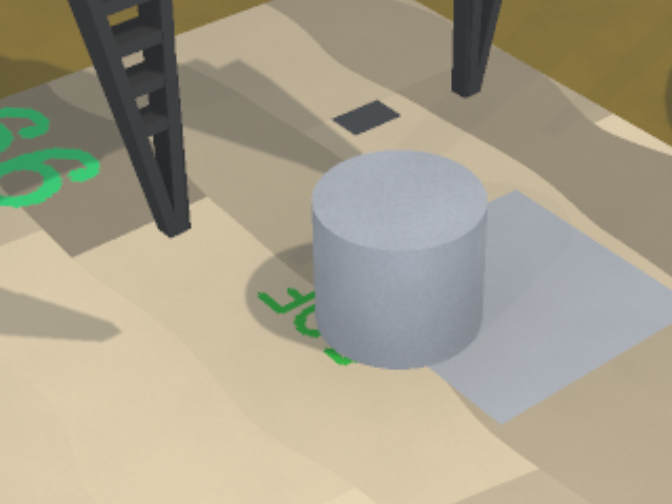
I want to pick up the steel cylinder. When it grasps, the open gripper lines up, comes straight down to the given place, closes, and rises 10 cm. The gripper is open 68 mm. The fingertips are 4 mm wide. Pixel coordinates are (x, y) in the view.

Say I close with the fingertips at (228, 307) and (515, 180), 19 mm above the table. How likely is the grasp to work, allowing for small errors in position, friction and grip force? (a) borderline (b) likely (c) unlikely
b
